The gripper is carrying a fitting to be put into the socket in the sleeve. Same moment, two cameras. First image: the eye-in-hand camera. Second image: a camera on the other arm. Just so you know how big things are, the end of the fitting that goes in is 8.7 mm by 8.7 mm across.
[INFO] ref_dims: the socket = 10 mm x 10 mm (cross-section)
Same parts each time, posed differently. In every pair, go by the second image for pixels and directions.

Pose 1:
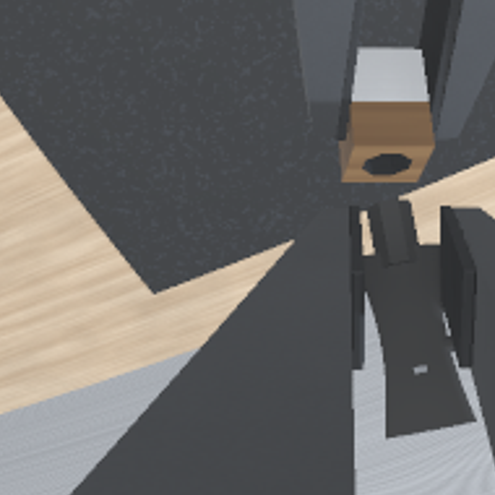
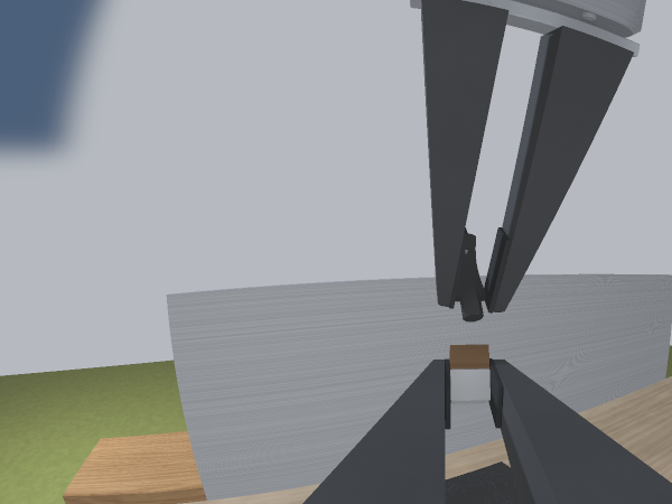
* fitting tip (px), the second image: [473, 318]

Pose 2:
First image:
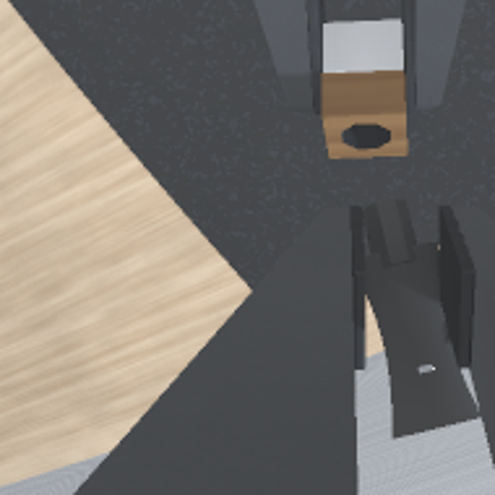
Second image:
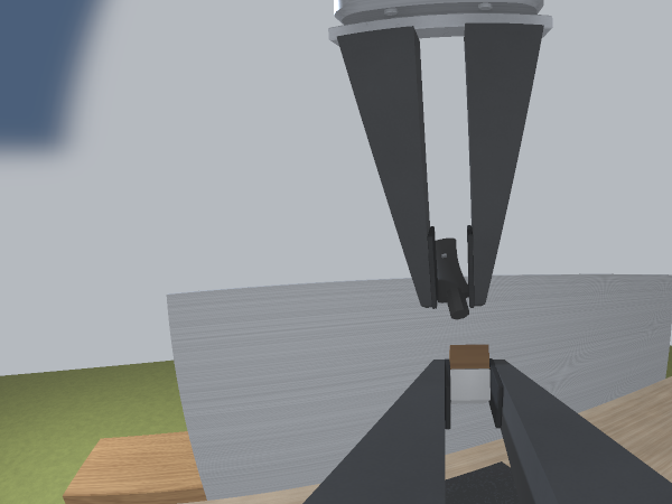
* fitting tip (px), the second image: [460, 314]

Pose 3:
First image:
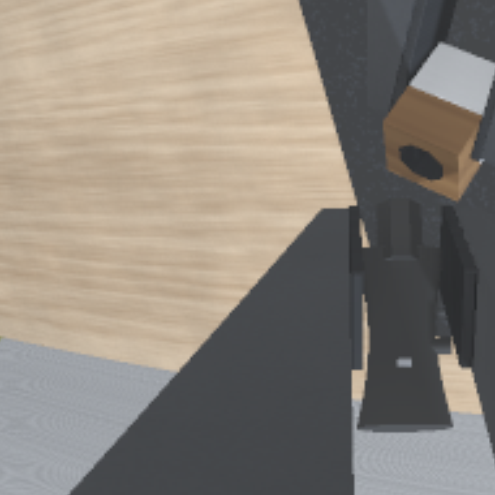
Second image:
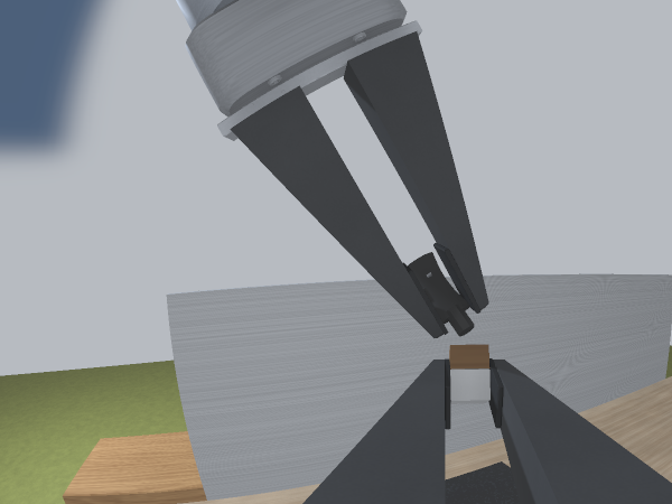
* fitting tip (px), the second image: [467, 330]

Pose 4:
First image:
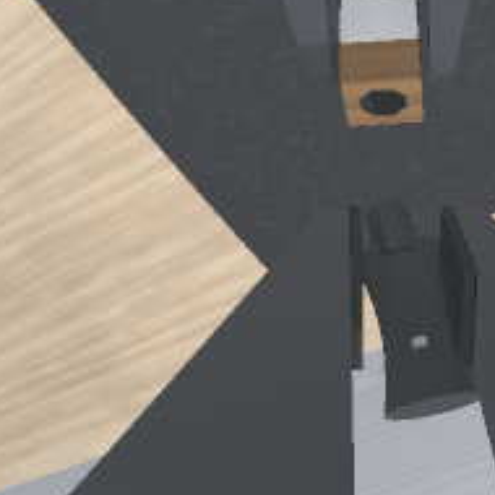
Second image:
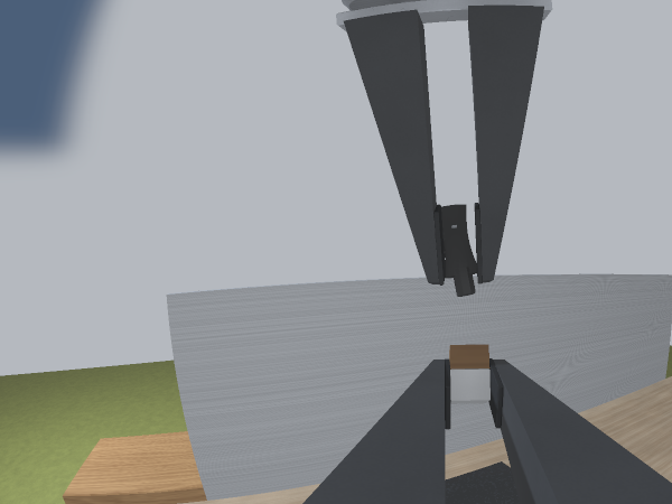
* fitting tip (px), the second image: [466, 294]

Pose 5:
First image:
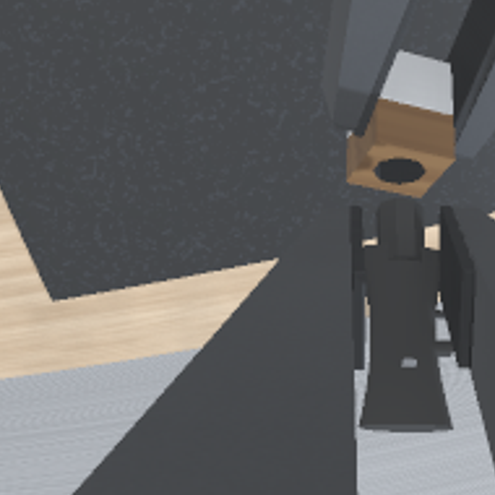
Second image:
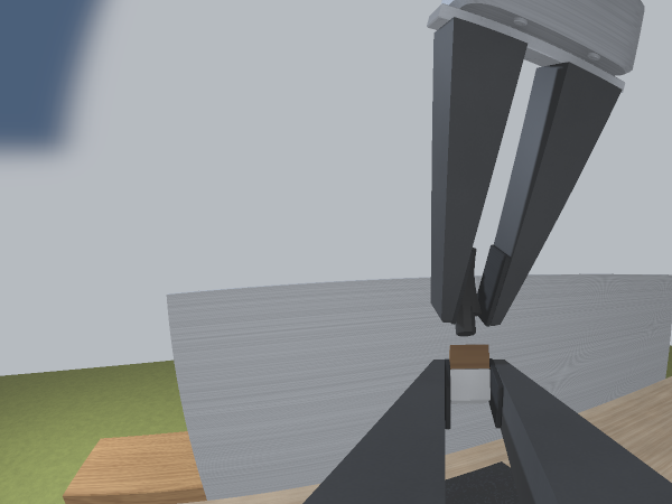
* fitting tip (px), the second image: [466, 334]
